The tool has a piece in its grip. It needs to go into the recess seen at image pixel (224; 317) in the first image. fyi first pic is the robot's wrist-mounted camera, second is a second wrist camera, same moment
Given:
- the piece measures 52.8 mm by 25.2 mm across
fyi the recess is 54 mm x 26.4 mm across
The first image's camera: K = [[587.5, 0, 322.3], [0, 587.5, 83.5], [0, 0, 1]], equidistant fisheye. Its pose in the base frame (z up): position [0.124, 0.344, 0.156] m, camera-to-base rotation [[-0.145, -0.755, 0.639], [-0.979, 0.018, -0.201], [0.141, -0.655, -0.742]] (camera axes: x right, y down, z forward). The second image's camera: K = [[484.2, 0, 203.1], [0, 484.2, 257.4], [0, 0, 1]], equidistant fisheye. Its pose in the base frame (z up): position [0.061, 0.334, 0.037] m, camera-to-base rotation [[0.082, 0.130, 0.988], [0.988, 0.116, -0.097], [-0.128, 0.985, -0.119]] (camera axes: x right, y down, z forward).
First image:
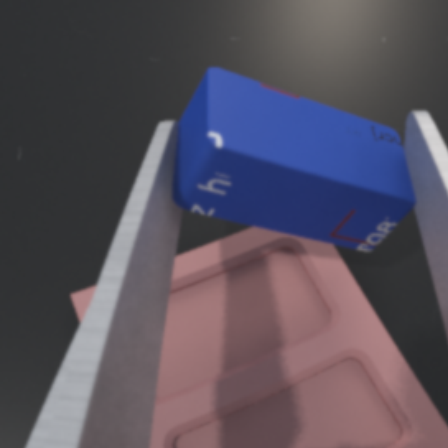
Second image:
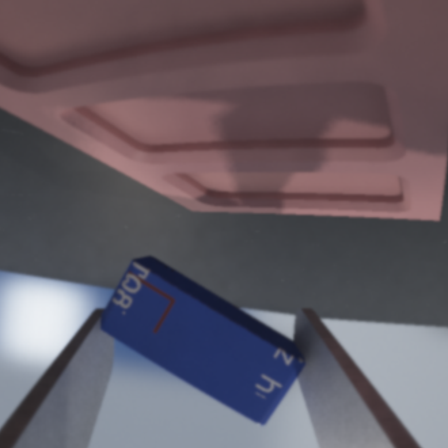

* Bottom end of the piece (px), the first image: (275, 192)
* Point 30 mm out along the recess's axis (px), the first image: (224, 274)
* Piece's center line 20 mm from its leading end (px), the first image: (316, 137)
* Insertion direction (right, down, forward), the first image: [-0.14, 0.66, 0.74]
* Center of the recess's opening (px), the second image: (289, 192)
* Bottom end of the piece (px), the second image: (222, 305)
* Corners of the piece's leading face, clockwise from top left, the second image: (130, 258), (150, 254), (298, 343), (308, 365)
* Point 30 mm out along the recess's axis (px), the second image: (275, 318)
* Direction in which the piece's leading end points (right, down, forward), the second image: [0.51, -0.86, -0.09]
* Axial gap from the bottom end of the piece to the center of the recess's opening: 28.0 mm
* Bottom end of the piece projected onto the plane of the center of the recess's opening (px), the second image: (234, 207)
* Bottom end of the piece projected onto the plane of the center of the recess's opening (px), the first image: (268, 242)
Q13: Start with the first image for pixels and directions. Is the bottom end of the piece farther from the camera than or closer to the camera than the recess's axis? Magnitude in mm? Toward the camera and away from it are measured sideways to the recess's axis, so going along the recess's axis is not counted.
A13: Farther, 23.4 mm
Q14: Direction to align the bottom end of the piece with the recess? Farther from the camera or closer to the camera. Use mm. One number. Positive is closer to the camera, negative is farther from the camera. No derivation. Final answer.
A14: 23.4
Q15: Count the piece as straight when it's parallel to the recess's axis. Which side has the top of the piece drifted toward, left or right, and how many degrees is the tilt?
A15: Right, 22°
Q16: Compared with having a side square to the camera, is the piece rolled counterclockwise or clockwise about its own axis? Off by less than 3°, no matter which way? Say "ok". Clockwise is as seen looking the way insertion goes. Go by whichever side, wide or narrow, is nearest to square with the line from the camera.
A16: Counterclockwise
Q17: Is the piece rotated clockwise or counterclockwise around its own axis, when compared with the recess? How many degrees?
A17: Clockwise, 24°
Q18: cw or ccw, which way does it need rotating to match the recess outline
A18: ccw
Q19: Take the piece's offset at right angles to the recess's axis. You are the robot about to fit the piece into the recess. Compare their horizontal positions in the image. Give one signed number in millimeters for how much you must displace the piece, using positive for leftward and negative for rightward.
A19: +10.1 mm
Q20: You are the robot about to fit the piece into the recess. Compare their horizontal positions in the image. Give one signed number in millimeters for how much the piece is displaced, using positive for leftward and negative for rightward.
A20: -10.1 mm
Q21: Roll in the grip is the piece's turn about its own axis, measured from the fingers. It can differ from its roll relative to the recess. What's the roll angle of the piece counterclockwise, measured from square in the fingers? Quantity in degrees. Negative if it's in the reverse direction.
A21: 6
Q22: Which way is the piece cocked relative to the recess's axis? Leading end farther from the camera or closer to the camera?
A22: Closer
